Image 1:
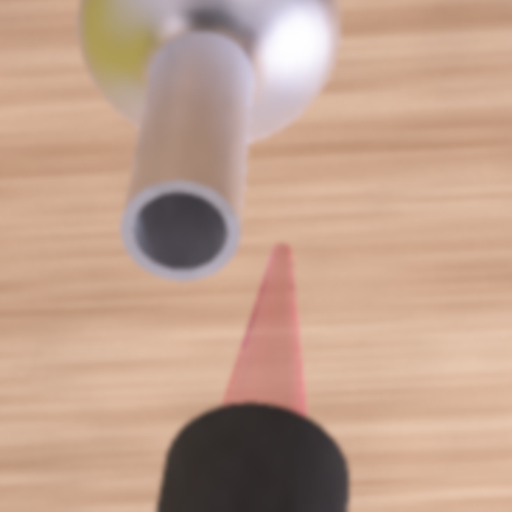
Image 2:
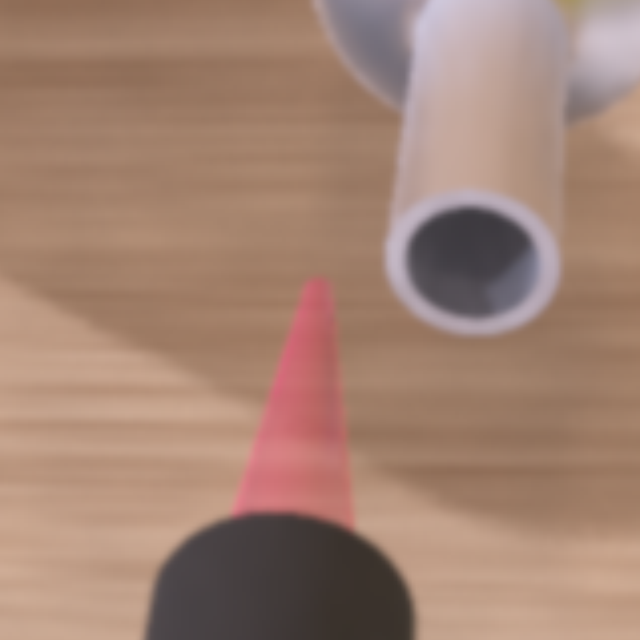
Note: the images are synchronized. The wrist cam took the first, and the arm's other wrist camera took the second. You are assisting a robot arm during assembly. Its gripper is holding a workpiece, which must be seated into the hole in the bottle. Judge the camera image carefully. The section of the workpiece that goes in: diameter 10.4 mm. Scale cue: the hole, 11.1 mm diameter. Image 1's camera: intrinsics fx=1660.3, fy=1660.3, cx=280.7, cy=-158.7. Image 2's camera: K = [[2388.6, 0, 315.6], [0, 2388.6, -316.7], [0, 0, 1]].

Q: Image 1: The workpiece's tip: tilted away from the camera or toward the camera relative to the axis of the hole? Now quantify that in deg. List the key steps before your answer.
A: If it were straight, the workpiece would be seen about 36° from end-on
It's seen about 37° from end-on
Its rear end leans 37 - 36 = 1° away from the camera, so its tip points toward the camera
Answer: Toward, 1°

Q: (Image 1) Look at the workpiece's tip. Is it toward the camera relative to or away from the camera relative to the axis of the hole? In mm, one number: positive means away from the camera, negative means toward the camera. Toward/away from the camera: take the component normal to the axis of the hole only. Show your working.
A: Image 1: tip at (282, 249), hole at (180, 231)
Image 2: tip at (319, 288), hole at (472, 263)
Let g be the gap along the axis, d the offset away from image 1's camera, and s the offset to the right in image 1
s ≈ 11.9 mm
In image 1 it looks 0.6 mm out along the axis: 0.59 g + 0.81 d - 0.04 s = 0.6
In image 2 it looks 3.2 mm out along the axis: 0.59 g - 0.81 d - 0.03 s = 3.2
Solving: g = 3.9 mm, d = -1.5 mm
Answer: -1.5

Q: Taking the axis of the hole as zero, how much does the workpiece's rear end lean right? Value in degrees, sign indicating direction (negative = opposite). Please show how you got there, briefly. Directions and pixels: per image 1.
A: Tip at (282, 249)
30 mm back along its center line: (261, 436)
If it were straight, that would be at (274, 437)
The difference has a component of 13.0 px left
At about 10.21 px/mm, that's 13.0 / 10.21 = 1.3 mm
Its rear end leans asin(1.3 / 30) = 2° that way, so its tip points right
Answer: -2

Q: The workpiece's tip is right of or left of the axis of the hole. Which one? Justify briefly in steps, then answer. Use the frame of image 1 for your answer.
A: Tip at (282, 249), hole at (180, 231)
Gap along the axis ≈ 3.9 mm
Pushed straight in, it lands at (283, 229)
Its miss has a component of 102.0 px right
Scale that way ≈ 8.55 px/mm
Offset = 102.0 / 8.55 = 11.9 mm
Answer: Right
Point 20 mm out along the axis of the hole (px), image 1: (164, 344)
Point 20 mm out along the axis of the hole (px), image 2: (458, 428)
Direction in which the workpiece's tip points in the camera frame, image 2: [0.07, -0.38, 0.92]
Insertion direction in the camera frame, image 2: [0.11, -0.38, 0.92]
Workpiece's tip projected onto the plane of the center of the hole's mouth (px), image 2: (324, 258)

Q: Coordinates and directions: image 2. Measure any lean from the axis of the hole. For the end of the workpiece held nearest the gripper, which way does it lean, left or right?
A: right

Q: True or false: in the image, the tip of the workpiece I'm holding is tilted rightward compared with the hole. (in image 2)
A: False
